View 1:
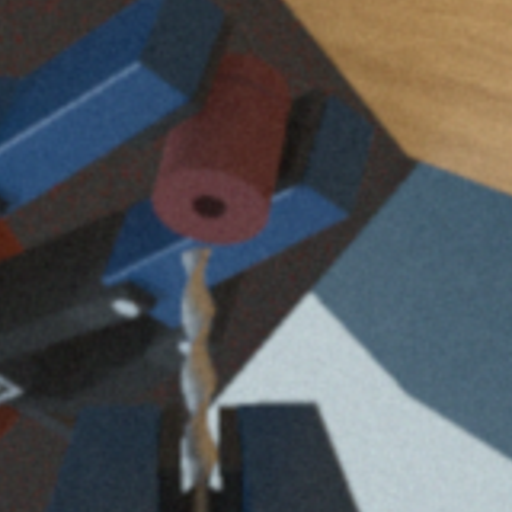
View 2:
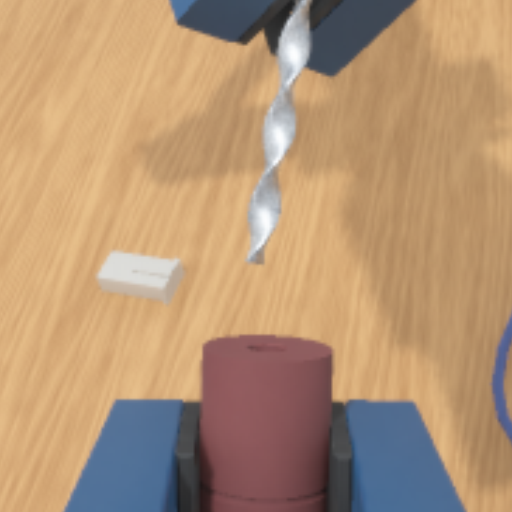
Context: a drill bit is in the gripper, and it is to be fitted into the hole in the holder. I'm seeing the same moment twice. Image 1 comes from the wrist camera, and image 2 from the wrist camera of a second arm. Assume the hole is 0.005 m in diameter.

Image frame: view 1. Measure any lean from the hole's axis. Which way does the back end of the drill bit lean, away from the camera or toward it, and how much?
Toward the camera, 2 degrees.
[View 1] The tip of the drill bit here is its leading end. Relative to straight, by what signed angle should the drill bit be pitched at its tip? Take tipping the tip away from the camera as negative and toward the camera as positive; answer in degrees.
+2°
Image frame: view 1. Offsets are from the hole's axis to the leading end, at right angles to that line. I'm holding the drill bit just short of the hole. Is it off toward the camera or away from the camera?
It's off toward the camera.
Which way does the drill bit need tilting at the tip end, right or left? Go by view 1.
Right
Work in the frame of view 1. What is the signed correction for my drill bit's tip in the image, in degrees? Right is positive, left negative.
11°
